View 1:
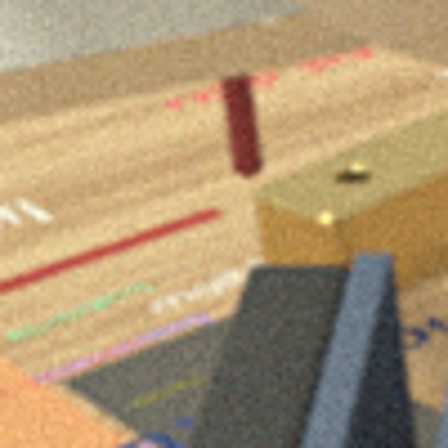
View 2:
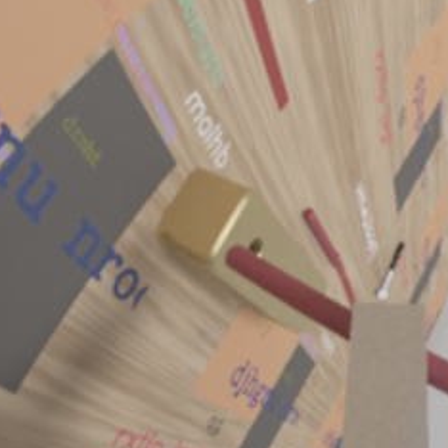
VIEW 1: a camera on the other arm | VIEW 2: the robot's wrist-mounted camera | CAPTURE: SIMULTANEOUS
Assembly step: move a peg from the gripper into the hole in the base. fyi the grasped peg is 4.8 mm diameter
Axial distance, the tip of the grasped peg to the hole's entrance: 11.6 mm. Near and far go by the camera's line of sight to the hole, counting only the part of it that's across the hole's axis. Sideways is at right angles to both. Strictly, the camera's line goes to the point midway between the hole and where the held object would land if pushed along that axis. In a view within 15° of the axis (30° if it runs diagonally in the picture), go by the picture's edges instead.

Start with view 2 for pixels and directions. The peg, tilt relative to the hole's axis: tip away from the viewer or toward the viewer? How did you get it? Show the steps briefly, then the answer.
Tip at [231, 254]
30 mm back along its center line: [365, 334]
If it were straight, that would be at [376, 321]
The difference has a component of 3.6 px toward the viewer
At about 1.57 px/mm, that's 3.6 / 1.57 = 2.3 mm
Its back end leans asin(2.3 / 30) = 4° that way, so its tip points away from the viewer
=> Away
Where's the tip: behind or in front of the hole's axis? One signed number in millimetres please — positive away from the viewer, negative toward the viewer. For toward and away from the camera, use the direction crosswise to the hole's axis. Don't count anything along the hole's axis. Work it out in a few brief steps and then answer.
View 2: tip at [231, 254], hole at [254, 250]
View 1: tip at [249, 173], hole at [352, 176]
Let g be the gap along the axis, d the offset away from view 2's camera, and s the offset downward in view 2
s ≈ 2.9 mm
In view 2 it looks -3.6 mm out along the axis: 0.87 g + 0.5 d - 0.01 s = -3.6
In view 1 it looks -15.5 mm across the axis (right is positive): 0.64 d + 0.77 s = -15.5
Solving: g = 11.8 mm, d = -27.7 mm
=> -27.7
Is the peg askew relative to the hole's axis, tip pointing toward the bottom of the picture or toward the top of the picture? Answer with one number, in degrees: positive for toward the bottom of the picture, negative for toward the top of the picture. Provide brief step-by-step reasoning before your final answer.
Tip at [231, 254]
30 mm back along its center line: [365, 334]
If it were straight, that would be at [376, 321]
The difference has a component of 15.4 px toward the bottom of the picture
At about 6.12 px/mm, that's 15.4 / 6.12 = 2.5 mm
Its back end leans asin(2.5 / 30) = 5° that way, so its tip points toward the top of the picture
=> -5
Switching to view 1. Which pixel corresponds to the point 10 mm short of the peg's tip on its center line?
[240, 115]
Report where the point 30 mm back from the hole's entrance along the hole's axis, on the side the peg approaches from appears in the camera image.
[330, 4]
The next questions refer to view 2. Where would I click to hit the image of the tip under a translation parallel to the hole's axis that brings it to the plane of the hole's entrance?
[187, 231]
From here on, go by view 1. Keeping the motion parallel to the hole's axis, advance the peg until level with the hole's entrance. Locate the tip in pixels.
[259, 241]
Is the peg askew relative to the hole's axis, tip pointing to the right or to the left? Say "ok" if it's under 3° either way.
ok
